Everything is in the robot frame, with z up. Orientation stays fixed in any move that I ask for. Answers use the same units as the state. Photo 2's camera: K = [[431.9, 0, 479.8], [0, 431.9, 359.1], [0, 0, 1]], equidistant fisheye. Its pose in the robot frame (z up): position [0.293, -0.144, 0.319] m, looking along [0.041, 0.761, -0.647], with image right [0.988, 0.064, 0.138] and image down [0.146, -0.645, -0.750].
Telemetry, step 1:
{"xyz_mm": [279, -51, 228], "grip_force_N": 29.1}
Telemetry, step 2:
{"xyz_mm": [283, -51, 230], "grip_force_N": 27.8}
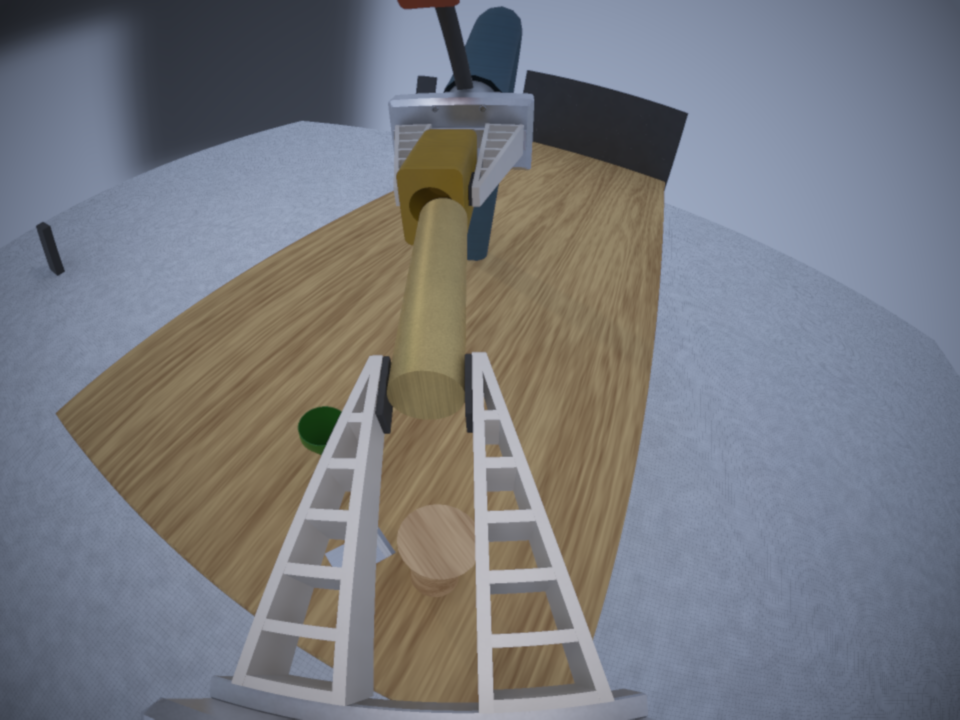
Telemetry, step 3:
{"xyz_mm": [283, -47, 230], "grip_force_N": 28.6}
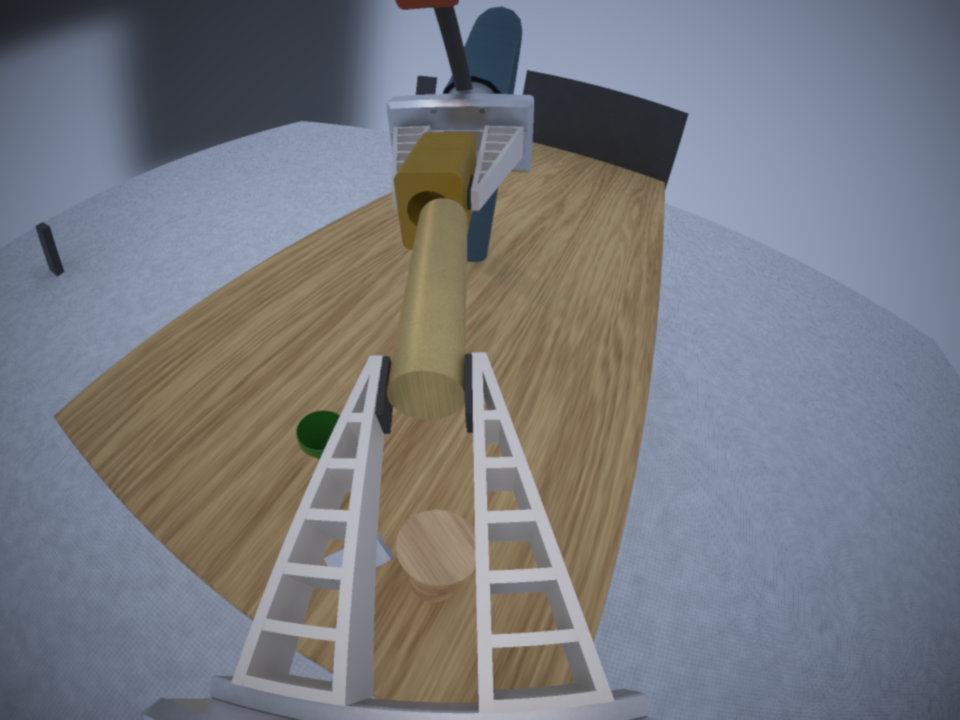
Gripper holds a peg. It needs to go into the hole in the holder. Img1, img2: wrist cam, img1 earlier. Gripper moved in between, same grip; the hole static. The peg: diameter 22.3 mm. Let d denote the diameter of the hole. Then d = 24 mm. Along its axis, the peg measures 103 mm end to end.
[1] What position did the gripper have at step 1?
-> [279, -51, 228]
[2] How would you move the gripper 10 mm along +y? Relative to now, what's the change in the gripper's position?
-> [0, 10, 0]
